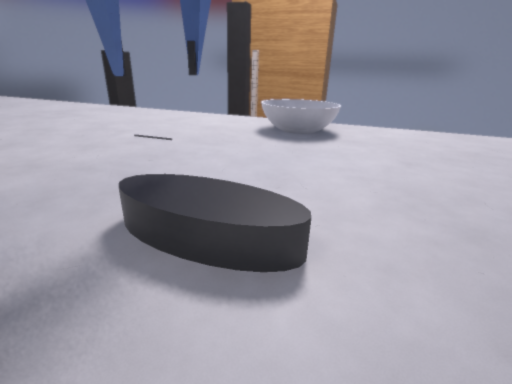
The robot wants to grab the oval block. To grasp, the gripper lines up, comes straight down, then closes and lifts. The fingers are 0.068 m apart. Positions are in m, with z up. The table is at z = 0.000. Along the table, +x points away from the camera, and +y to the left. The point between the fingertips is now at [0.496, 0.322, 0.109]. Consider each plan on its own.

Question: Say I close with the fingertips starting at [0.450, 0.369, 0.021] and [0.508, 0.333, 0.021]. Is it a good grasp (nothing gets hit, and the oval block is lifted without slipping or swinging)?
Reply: No

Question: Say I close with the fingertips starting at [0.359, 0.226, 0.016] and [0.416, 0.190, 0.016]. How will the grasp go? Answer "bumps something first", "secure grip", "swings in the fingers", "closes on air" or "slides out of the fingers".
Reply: closes on air

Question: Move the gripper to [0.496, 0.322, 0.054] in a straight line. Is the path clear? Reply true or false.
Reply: true

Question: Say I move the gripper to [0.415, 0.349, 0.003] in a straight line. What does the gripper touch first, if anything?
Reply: The oval block
